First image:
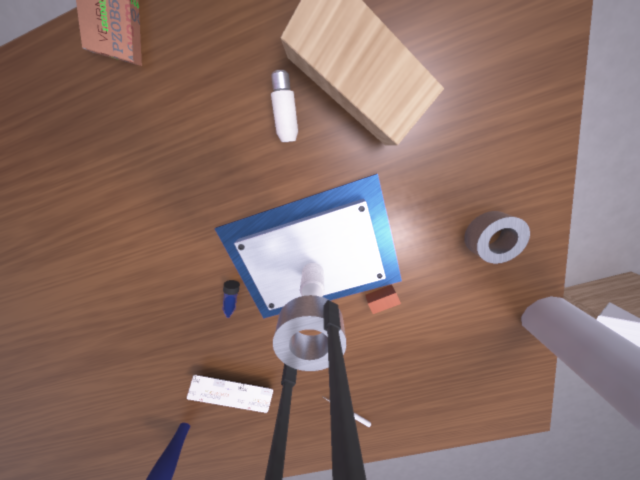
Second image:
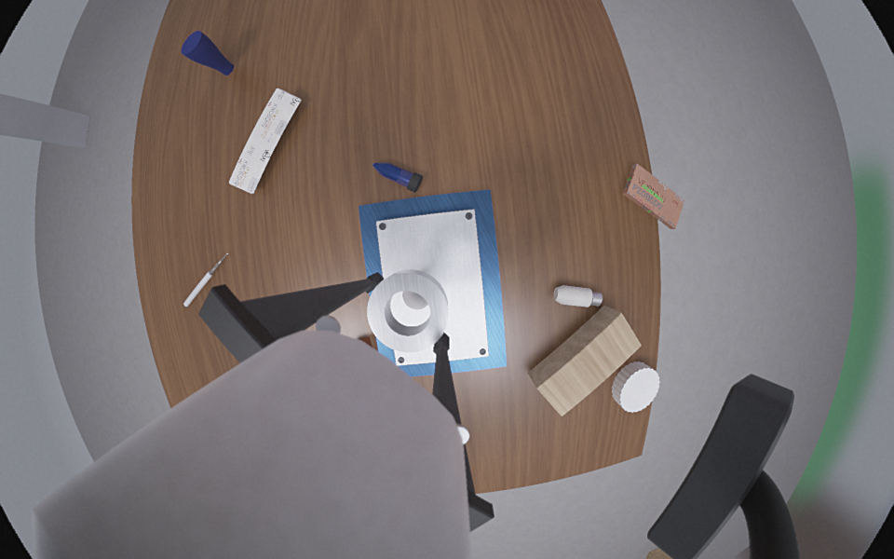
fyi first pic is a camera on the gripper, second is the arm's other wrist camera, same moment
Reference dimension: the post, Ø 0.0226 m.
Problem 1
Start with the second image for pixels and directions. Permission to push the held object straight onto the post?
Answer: Yes. It's lined up and straight, so push it straight on.

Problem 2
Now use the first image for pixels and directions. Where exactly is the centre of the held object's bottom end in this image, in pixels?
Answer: [310, 321]

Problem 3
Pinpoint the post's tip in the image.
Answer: [312, 291]

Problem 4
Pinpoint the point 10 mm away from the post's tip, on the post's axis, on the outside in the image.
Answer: [311, 298]

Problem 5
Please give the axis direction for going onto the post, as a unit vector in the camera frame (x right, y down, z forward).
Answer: [0.00, -0.39, 0.92]

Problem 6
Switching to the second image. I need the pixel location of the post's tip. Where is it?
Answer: [416, 295]

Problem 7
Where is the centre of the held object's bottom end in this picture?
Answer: [411, 306]

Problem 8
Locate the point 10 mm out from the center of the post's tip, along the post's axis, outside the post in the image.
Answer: [415, 298]

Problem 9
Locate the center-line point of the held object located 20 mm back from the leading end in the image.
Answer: [407, 313]

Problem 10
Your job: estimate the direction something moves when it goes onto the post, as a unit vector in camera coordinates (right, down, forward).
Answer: [0.00, -0.12, 0.99]

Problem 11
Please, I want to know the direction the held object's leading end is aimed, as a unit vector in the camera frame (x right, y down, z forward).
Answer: [0.00, -0.13, 0.99]

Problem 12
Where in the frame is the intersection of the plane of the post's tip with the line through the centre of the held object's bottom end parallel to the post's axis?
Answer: [416, 296]

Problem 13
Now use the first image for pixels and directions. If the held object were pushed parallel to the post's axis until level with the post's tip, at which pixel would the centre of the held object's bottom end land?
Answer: [312, 291]

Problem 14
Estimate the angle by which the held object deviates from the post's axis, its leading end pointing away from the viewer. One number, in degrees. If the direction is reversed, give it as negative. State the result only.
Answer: 0

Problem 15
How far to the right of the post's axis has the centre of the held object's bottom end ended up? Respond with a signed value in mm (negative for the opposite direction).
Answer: 0
